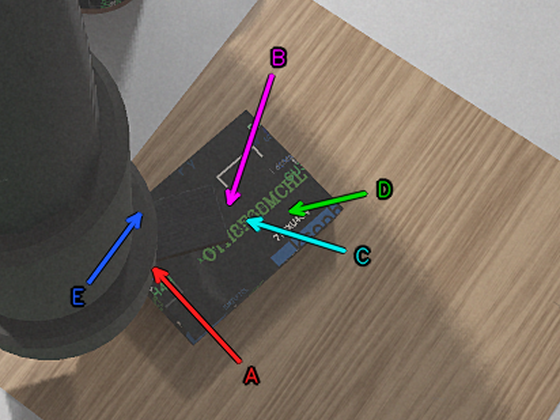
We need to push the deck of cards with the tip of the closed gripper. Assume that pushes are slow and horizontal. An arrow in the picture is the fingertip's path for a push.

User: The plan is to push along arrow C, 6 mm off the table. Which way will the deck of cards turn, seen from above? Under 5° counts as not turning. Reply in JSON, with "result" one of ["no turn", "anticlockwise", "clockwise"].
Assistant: {"result": "anticlockwise"}
